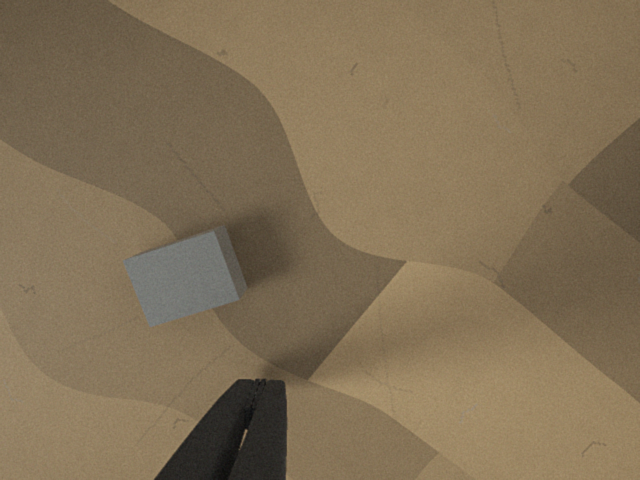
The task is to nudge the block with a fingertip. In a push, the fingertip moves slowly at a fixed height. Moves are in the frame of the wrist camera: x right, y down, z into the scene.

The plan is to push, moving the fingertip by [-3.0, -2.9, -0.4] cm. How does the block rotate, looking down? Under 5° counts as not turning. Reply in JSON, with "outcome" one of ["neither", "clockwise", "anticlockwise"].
{"outcome": "clockwise"}
